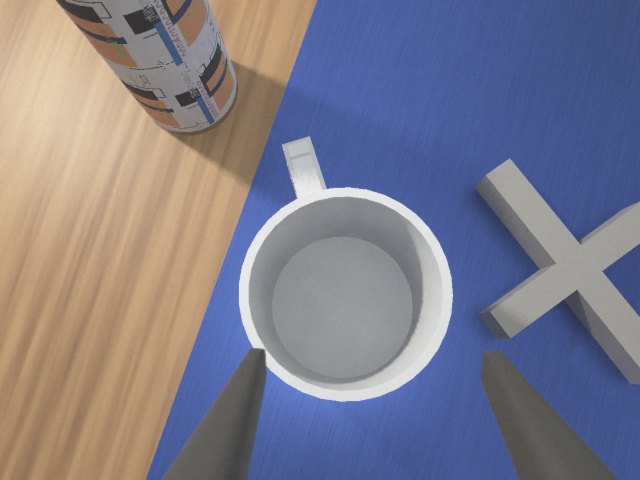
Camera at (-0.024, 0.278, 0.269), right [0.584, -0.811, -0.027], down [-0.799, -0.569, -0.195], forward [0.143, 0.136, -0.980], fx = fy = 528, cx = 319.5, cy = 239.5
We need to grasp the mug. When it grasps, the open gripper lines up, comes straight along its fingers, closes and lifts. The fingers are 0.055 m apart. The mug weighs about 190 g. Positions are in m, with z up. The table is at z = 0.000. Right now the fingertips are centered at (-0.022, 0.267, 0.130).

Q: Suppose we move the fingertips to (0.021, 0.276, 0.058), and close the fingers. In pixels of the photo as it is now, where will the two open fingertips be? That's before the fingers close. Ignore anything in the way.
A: (335, 256) and (472, 256)

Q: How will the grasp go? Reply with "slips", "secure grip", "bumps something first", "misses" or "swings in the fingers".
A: secure grip

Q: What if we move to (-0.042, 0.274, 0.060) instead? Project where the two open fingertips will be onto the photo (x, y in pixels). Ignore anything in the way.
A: (244, 389) and (388, 391)

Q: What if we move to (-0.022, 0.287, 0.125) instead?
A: (210, 317) and (413, 319)
